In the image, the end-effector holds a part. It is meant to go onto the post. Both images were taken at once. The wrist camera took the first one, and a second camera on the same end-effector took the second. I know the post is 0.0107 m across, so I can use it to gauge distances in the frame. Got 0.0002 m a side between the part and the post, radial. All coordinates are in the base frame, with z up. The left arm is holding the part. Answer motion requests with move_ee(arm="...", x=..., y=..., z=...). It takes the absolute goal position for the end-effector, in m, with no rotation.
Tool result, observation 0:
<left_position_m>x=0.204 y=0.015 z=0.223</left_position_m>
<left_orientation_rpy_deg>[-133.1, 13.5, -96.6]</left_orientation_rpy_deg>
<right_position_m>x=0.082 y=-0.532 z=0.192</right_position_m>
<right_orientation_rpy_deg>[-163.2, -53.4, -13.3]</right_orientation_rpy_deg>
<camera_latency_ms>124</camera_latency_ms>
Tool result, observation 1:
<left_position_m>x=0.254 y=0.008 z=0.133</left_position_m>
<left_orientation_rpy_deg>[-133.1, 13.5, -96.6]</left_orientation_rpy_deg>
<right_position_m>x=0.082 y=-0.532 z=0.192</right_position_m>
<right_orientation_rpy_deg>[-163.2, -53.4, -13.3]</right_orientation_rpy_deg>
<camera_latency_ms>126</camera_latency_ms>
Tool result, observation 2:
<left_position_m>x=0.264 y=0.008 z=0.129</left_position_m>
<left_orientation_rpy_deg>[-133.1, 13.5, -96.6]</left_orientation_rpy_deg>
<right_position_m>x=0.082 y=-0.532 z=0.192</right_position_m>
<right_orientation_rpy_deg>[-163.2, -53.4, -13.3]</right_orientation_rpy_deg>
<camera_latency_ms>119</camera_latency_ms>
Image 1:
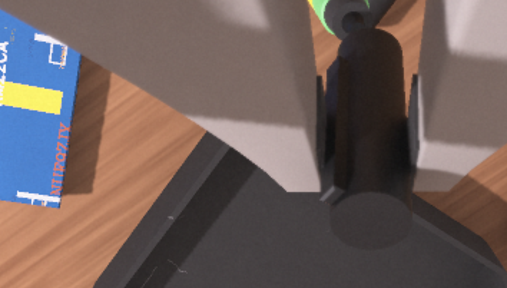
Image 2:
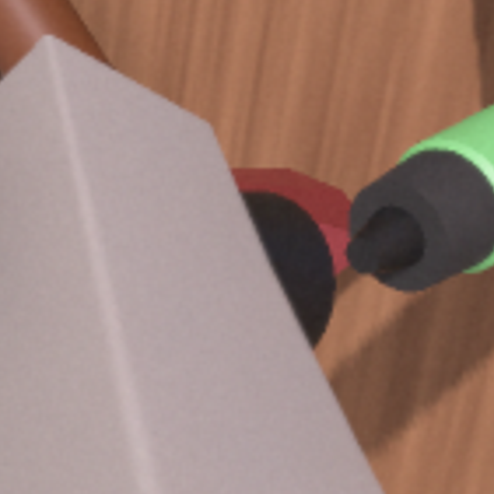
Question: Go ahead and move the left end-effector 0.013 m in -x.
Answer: move_ee(arm="left", x=0.251, y=0.008, z=0.129)

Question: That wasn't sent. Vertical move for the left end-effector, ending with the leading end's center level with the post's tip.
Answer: move_ee(arm="left", x=0.264, y=0.008, z=0.118)
